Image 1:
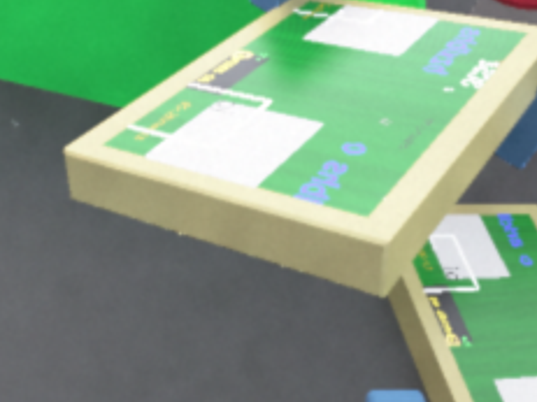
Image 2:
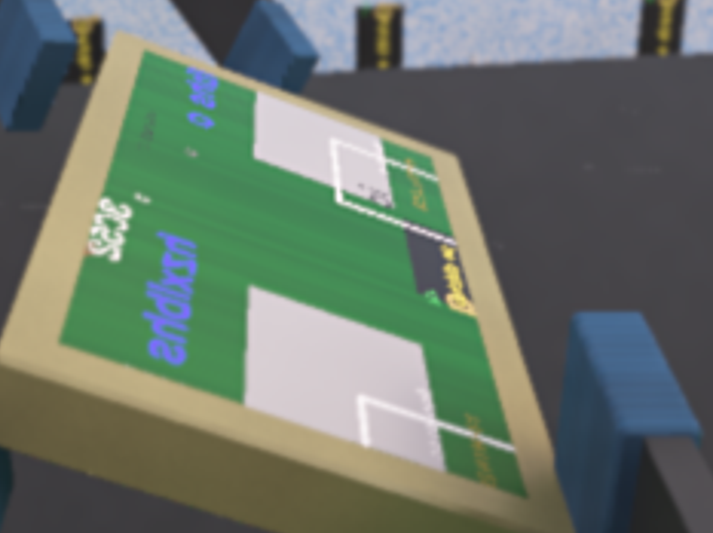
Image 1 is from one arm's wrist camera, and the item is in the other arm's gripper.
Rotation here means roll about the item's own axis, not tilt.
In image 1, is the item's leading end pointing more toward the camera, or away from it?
toward
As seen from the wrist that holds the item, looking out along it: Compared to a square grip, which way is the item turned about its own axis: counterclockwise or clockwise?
clockwise
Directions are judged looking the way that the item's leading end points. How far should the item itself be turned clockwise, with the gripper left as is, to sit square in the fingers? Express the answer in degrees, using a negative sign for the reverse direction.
-23
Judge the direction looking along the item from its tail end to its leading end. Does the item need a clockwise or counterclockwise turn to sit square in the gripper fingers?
counterclockwise
